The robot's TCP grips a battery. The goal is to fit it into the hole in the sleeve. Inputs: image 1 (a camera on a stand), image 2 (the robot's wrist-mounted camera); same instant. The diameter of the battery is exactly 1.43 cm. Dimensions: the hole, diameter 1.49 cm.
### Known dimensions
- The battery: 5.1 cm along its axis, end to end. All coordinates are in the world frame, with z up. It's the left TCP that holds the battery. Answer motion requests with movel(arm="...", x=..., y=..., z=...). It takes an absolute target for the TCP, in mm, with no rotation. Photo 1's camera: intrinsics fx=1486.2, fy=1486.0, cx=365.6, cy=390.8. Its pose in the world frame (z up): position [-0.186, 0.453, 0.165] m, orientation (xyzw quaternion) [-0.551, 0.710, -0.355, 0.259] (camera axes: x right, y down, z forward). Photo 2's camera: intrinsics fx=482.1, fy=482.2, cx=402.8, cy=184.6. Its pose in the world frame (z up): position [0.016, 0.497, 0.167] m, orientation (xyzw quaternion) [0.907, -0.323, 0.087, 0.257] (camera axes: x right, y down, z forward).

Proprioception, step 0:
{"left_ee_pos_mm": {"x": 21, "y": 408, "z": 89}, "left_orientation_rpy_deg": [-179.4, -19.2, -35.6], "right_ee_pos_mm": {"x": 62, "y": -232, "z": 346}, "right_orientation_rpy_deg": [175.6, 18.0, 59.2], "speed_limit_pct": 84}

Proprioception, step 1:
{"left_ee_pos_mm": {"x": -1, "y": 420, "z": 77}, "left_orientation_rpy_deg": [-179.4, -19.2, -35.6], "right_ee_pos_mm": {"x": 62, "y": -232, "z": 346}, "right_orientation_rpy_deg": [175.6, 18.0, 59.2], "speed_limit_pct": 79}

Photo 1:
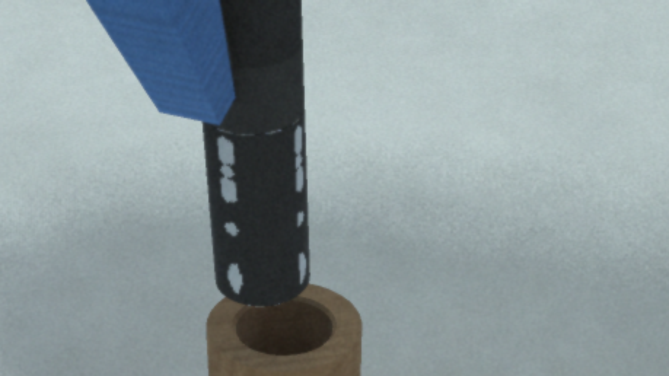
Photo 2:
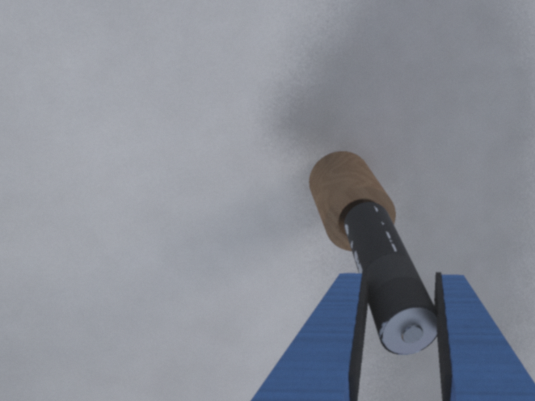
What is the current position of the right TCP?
{"x": 62, "y": -232, "z": 346}
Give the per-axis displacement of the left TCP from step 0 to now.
{"x": -22, "y": 12, "z": -12}
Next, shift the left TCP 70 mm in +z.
movel(arm="left", x=-1, y=420, z=147)
